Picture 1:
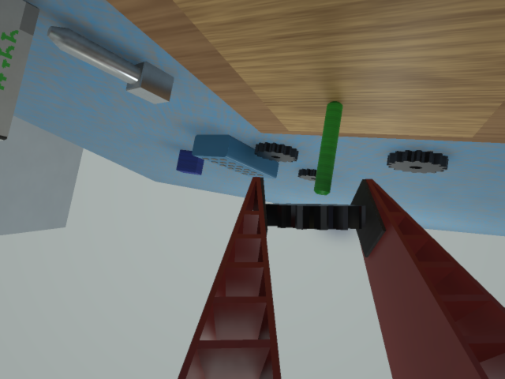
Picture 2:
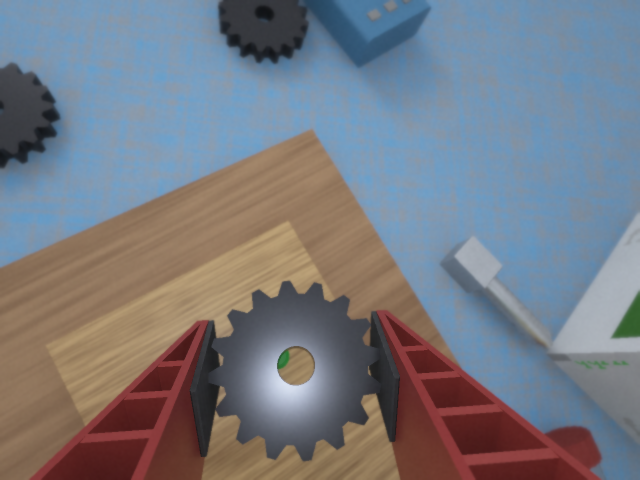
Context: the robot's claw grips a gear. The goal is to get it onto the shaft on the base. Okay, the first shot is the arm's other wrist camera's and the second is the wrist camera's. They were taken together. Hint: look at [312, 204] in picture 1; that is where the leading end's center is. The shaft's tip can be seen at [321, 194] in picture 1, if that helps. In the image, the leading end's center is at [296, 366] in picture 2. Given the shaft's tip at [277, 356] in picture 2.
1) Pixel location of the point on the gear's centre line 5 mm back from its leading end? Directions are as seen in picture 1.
[312, 218]
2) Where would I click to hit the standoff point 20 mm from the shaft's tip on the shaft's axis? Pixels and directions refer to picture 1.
[313, 248]
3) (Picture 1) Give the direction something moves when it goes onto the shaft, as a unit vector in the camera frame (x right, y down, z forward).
[0.17, -0.98, 0.09]
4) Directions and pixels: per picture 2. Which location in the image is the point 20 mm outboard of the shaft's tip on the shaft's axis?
[290, 355]
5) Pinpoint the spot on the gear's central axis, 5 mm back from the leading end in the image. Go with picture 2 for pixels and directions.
[296, 365]
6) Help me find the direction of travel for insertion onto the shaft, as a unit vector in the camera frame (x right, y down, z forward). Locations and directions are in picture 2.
[-0.21, 0.26, 0.94]
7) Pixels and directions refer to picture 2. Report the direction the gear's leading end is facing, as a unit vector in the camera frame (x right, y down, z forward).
[-0.05, 0.31, 0.95]
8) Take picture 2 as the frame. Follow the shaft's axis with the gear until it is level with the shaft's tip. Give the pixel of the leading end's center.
[292, 366]
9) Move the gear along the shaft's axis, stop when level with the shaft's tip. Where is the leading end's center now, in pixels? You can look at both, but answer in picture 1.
[314, 192]
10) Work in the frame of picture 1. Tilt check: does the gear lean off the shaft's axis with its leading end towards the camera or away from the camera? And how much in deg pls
towards, 5°
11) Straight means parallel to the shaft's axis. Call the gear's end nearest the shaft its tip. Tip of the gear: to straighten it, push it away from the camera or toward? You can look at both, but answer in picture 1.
Away
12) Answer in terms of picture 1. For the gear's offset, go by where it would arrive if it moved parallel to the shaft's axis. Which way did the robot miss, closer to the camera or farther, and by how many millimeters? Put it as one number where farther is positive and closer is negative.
-3.3 mm
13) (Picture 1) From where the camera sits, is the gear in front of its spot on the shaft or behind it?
in front
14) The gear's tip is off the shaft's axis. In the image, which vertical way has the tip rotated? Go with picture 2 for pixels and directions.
Down
